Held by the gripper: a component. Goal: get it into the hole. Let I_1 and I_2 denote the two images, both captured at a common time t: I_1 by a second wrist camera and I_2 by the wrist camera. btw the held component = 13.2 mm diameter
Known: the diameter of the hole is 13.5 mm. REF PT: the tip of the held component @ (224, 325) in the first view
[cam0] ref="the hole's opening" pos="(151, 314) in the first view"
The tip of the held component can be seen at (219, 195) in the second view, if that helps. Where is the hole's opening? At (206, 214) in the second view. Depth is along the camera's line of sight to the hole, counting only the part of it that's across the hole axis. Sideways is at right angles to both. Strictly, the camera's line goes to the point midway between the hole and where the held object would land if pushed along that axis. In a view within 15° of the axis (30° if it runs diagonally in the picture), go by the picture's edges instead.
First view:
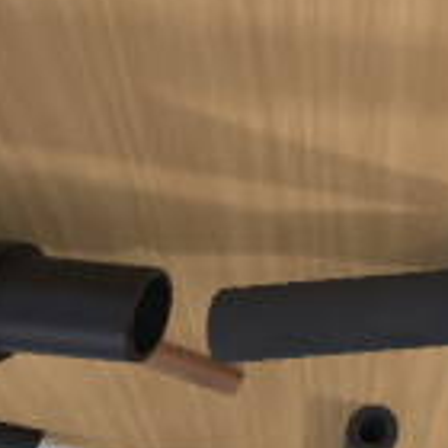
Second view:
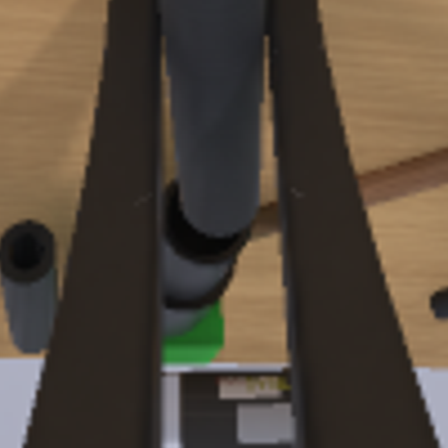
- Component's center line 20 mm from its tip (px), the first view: (335, 316)
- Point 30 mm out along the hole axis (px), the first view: (321, 331)
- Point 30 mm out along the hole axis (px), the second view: (241, 155)
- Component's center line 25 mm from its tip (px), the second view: (217, 126)
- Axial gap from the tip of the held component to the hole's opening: 1.31 cm
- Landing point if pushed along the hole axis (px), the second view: (205, 219)
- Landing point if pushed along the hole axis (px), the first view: (149, 318)
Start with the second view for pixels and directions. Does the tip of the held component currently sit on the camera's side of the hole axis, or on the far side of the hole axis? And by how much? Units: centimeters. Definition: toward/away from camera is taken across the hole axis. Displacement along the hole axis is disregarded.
0.06 cm to the camera's side
